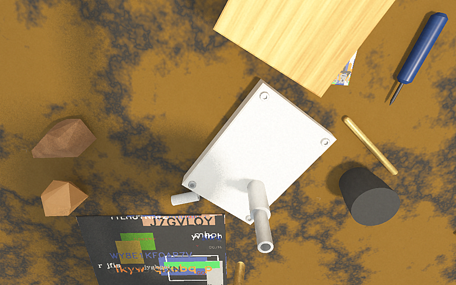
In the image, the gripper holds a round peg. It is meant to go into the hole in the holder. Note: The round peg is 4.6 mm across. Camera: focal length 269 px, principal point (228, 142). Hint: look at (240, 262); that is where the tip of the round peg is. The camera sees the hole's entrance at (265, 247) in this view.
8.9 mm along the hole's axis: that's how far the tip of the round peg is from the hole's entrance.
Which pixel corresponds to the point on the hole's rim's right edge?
(270, 246)
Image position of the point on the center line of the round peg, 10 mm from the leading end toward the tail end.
(238, 281)
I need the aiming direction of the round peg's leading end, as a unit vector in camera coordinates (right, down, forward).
[0.16, -0.44, 0.89]
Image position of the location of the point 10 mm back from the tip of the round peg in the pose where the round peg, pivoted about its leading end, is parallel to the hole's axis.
(241, 281)
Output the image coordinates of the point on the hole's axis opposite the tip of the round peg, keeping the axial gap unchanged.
(267, 261)
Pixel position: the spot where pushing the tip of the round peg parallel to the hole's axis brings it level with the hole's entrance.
(240, 248)
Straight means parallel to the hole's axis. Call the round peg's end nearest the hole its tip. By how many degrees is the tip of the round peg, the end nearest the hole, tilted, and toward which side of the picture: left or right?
9.0° to the right
